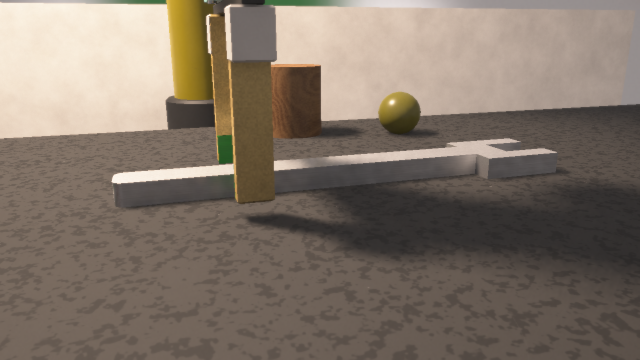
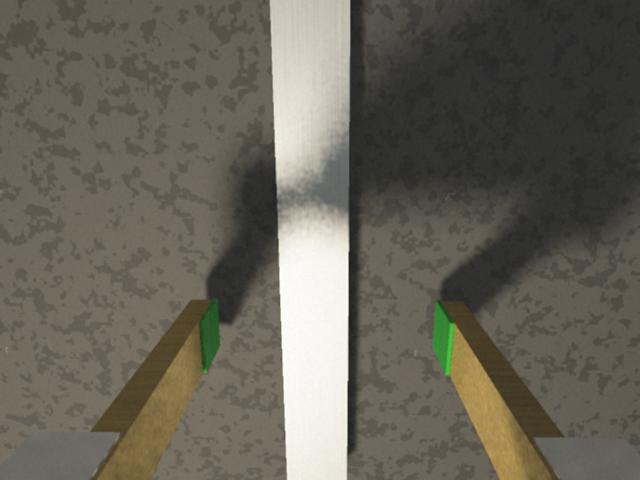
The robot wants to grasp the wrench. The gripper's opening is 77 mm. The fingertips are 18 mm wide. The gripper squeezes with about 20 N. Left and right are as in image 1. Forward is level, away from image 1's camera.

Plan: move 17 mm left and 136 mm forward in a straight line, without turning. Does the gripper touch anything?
Yes
